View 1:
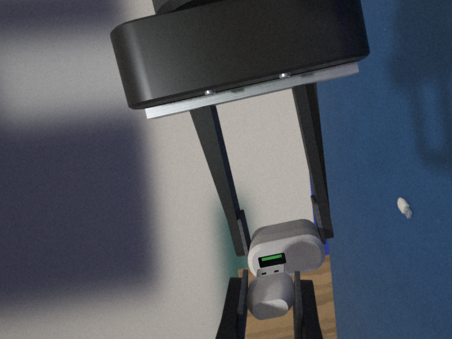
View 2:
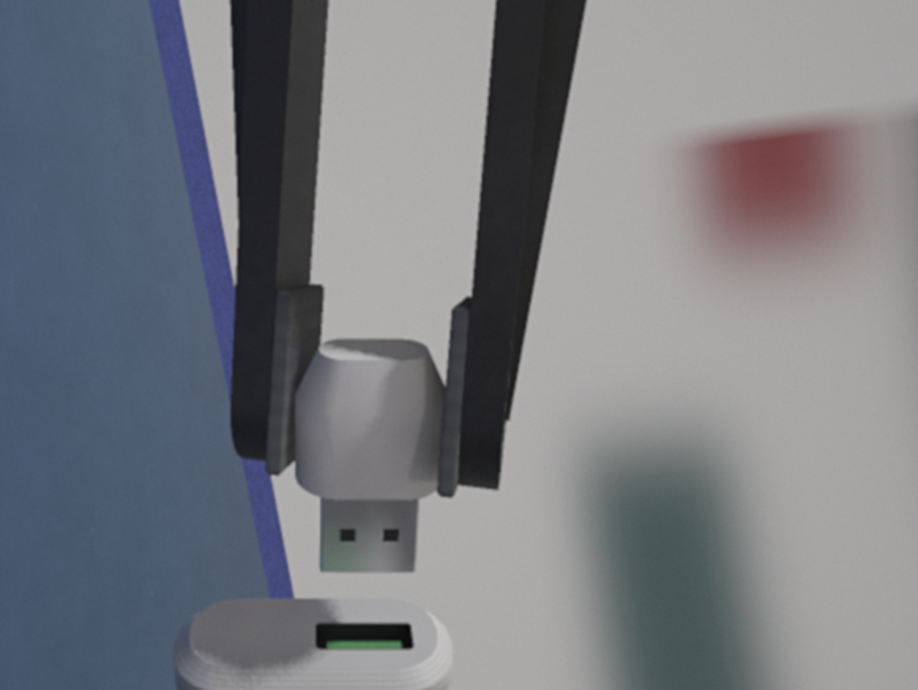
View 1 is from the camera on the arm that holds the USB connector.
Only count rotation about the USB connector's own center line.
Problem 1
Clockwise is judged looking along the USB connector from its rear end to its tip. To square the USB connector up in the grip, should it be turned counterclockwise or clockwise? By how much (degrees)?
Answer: clockwise, 14 degrees
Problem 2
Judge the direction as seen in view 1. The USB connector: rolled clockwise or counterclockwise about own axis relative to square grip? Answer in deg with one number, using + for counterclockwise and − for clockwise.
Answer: 14
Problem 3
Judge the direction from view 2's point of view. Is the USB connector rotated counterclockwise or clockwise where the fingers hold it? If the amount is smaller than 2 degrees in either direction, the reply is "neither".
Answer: counterclockwise
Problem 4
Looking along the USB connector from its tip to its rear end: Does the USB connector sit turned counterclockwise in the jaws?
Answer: no
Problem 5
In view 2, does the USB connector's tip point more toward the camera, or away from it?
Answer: away
